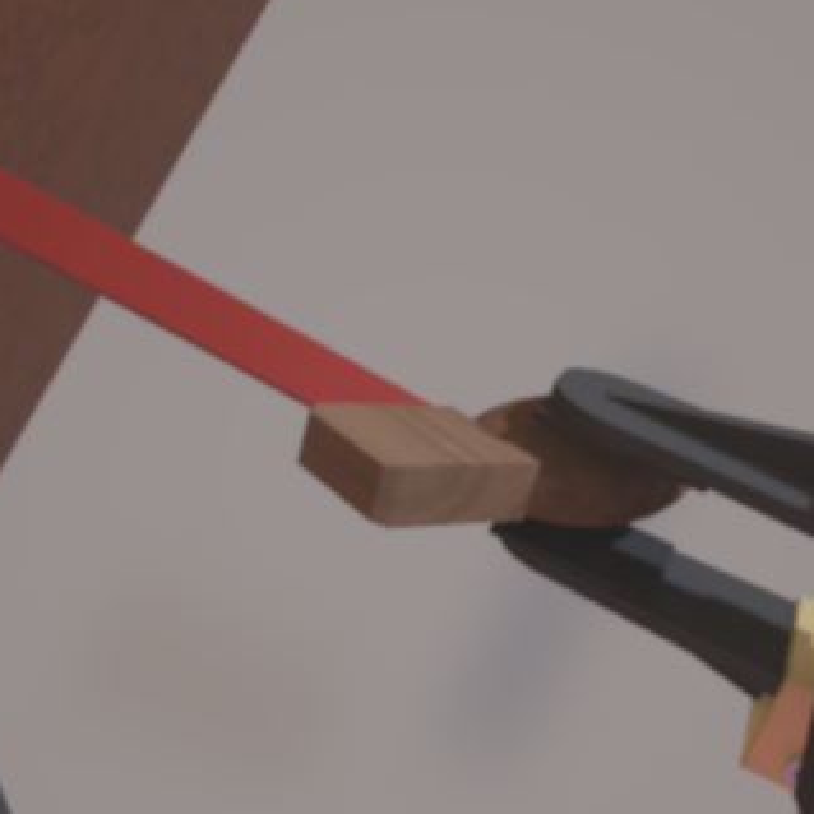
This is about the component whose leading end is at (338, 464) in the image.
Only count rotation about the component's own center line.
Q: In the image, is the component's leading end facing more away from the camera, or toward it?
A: Toward
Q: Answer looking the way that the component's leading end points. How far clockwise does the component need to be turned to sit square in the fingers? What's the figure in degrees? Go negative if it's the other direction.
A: -6
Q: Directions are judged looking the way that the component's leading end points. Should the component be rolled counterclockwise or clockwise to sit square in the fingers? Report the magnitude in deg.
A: Counterclockwise, 6°
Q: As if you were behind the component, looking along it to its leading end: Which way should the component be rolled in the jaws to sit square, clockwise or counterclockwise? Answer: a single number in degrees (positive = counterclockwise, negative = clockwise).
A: 6
